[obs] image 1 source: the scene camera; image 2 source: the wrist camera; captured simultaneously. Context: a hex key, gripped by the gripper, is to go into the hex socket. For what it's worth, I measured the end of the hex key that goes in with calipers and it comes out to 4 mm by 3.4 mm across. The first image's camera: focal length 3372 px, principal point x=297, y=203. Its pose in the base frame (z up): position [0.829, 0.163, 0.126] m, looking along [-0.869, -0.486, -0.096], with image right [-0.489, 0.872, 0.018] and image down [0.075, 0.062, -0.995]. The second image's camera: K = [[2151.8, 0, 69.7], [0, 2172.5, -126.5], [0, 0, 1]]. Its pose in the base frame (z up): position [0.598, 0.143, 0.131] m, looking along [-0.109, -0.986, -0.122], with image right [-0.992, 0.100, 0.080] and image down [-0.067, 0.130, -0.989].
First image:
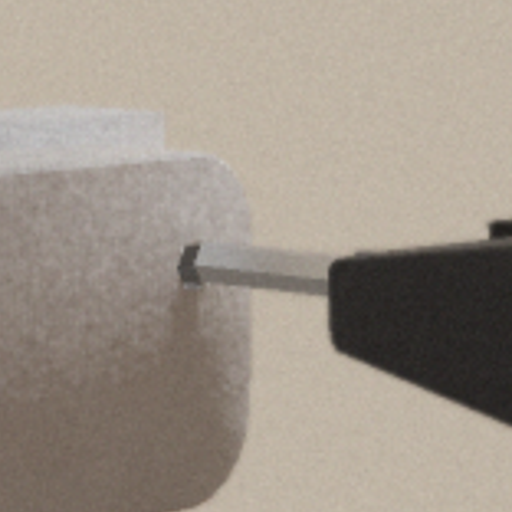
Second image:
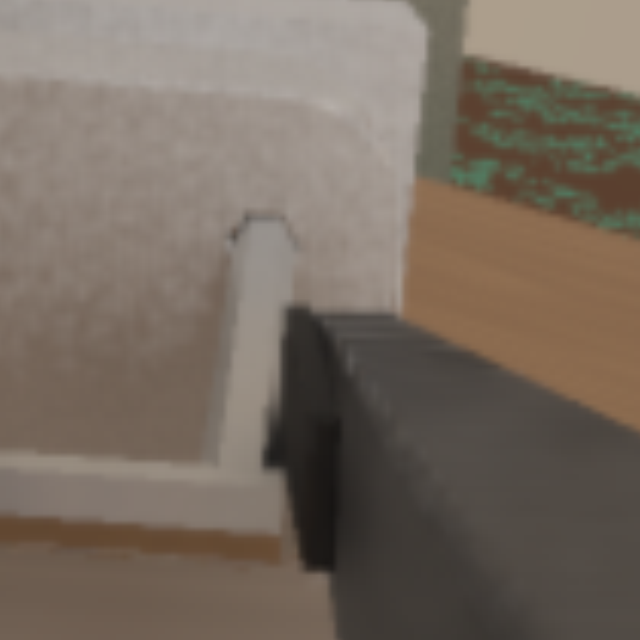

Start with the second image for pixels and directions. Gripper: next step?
Tilt the hex key's tail end 6° right and 2° away from the camera, pivoting on its tip. Roll it 3° clockwise, as seen from its tail end. Then slide it straight in.
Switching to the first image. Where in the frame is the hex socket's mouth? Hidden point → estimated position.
x=194, y=265
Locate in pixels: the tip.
x=207, y=261
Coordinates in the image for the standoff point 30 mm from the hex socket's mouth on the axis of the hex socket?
x=472, y=294
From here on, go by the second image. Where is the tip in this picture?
x=264, y=243
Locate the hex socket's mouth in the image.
x=262, y=244
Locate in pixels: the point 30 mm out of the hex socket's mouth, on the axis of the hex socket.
x=306, y=412
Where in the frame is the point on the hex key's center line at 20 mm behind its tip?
x=254, y=341
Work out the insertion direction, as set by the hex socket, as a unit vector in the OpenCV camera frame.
[0.01, -0.12, 0.99]
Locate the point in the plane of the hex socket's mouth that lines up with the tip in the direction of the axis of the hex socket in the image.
x=262, y=237
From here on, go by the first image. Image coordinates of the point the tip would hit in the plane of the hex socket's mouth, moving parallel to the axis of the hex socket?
x=194, y=260
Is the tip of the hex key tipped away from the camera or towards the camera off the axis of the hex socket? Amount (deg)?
6° away
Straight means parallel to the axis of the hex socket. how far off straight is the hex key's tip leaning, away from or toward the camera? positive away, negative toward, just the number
+6°
